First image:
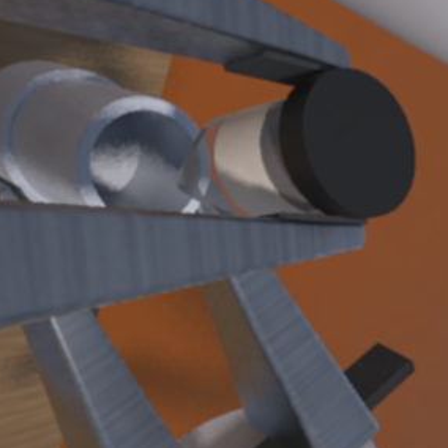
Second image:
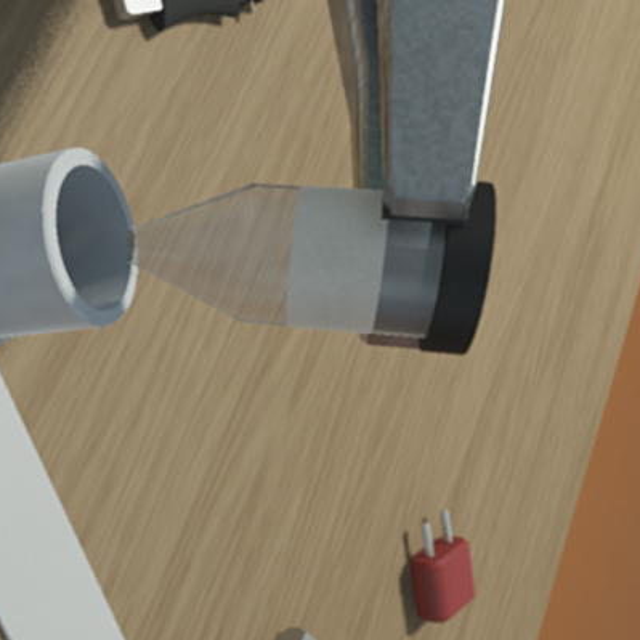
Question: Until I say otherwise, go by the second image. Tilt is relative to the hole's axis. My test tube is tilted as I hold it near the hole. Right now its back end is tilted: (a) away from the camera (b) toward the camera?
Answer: a
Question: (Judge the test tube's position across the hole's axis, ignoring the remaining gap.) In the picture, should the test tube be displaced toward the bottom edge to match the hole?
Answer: No
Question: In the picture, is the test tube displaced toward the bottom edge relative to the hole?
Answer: Yes
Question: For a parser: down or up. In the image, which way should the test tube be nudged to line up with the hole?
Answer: up
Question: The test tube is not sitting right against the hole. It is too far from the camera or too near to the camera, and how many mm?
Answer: Too near to the camera, by 2.9 mm.
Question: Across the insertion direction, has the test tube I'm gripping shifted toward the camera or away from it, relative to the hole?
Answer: It has shifted toward the camera.
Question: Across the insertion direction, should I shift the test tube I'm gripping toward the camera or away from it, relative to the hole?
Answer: I should shift it away from the camera.
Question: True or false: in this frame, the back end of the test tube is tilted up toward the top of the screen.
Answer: False
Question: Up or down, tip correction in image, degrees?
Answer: Down 12°
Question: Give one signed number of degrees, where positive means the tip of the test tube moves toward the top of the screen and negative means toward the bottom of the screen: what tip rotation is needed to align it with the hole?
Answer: -12
